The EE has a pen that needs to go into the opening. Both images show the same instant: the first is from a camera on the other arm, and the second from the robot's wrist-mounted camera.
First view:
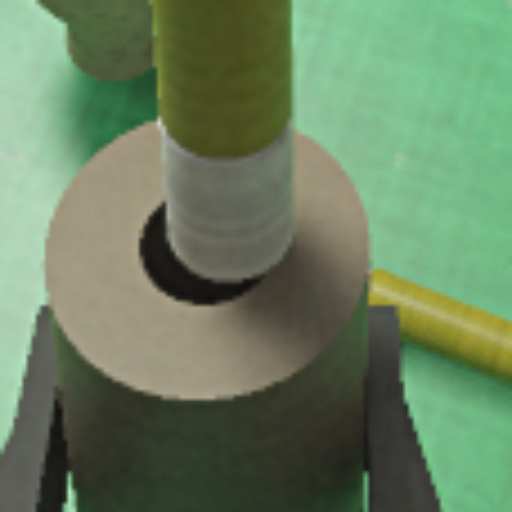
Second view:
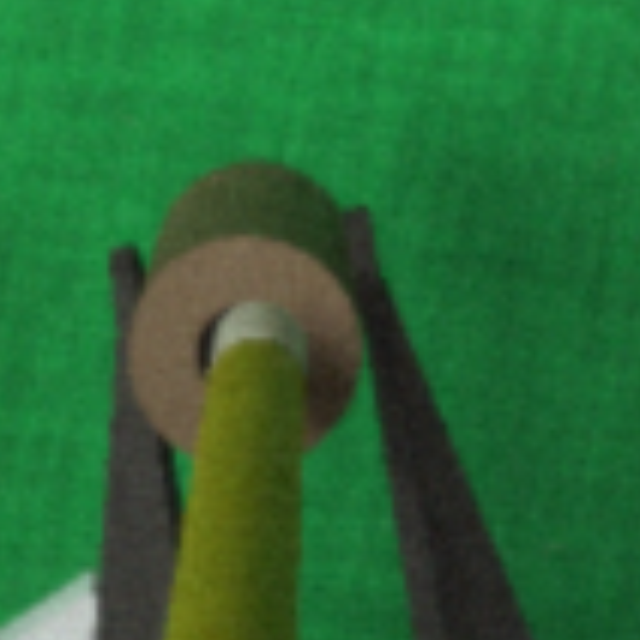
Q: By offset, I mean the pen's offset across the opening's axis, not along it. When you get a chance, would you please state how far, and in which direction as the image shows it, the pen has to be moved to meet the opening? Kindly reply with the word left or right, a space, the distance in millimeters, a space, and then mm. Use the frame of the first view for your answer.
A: left 1.8 mm
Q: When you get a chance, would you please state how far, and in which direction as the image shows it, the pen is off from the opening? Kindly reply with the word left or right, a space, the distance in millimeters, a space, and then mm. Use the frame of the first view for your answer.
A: right 1.8 mm
